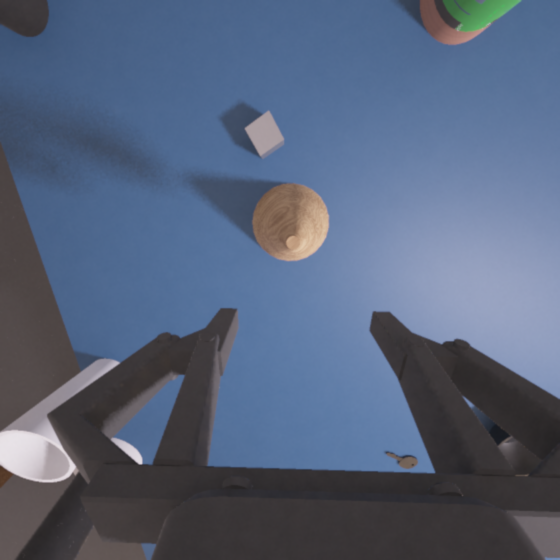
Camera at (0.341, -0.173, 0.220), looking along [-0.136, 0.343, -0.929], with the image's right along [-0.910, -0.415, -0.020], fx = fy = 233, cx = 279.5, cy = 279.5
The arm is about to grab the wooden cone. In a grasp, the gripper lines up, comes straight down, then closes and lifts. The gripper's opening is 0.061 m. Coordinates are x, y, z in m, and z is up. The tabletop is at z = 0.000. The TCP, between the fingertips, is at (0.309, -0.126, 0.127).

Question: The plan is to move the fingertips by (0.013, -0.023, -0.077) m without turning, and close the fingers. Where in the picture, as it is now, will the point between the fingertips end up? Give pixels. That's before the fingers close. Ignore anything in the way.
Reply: (293, 232)

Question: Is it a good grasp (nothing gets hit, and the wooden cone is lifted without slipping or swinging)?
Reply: Yes
